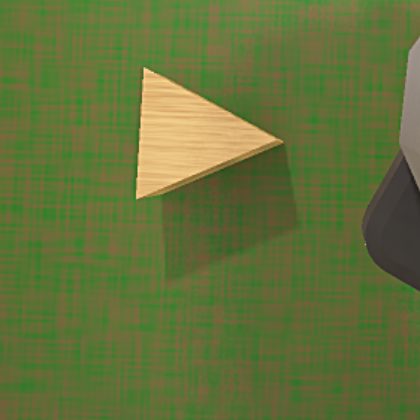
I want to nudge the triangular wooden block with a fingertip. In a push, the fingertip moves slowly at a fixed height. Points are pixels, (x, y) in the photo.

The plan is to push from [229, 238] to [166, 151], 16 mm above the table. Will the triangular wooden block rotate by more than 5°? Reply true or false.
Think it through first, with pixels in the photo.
In the photo, it goes mostly up.
The center of mass is at [195, 136].
The push's line passes left of the center of mass.
Pushing up, left of the center of mass, turns it clockwise.
Answer: true
